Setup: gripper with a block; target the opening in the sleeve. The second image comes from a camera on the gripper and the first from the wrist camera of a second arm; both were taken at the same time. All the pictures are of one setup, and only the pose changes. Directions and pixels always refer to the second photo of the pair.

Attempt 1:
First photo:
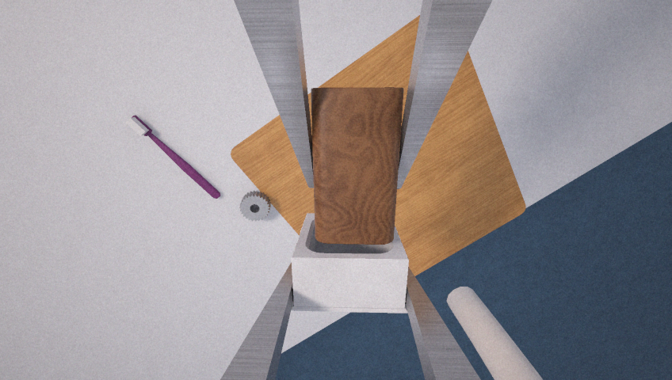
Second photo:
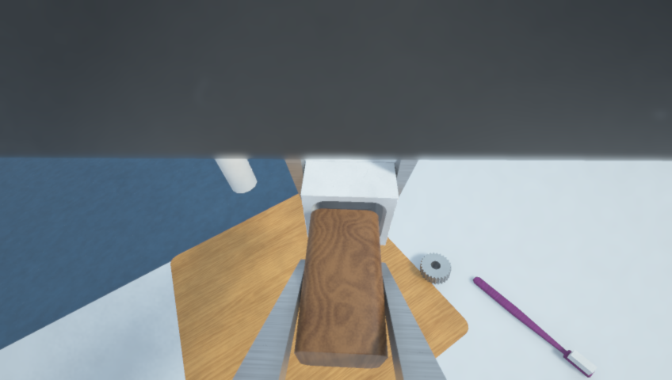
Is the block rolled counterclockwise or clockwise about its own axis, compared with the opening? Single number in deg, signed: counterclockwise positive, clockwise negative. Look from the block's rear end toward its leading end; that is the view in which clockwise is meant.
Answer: -0.6
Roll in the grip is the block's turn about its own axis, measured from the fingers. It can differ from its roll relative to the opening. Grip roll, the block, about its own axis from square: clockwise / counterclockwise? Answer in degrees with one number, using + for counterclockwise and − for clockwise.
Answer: 0.0
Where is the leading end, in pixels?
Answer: (343, 227)
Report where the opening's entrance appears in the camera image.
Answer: (347, 223)
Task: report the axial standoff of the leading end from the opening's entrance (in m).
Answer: 0.0038

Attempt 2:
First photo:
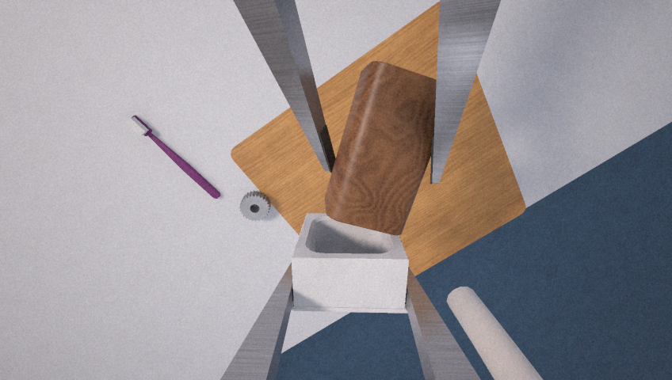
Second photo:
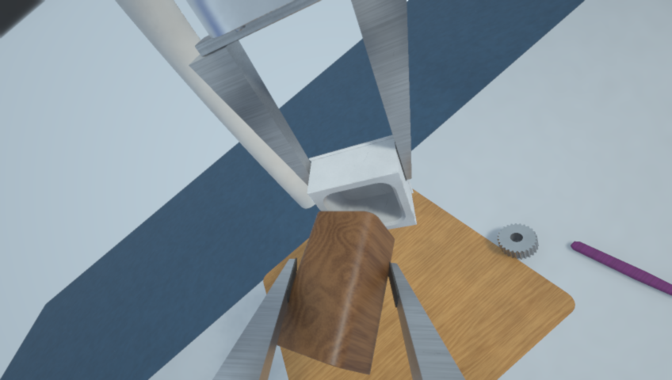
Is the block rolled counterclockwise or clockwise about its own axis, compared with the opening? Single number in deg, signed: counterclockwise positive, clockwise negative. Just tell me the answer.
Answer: 5.5
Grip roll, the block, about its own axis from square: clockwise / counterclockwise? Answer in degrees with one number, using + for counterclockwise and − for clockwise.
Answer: 29.5
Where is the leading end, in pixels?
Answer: (356, 226)
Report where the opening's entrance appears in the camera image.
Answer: (365, 210)
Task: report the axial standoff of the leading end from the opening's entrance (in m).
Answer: 0.0125

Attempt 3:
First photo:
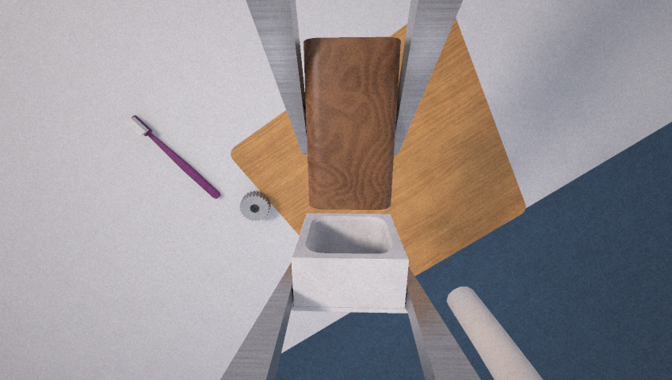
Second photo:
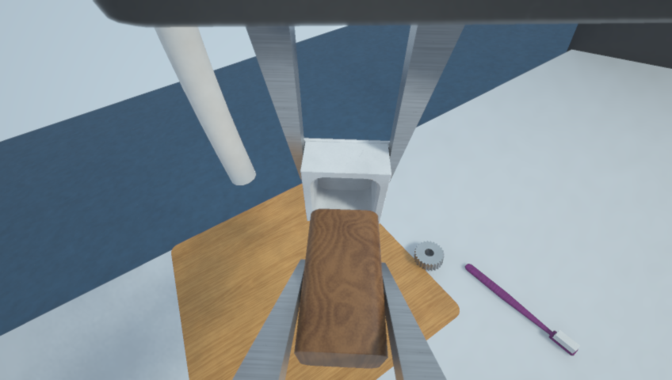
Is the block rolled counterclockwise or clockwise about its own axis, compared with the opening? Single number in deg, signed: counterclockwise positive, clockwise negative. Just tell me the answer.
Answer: 0.0
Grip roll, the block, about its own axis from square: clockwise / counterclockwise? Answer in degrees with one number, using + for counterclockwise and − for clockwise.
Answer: 0.0
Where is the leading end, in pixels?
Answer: (343, 227)
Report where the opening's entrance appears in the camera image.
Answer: (344, 200)
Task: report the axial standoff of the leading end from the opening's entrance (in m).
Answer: 0.0243
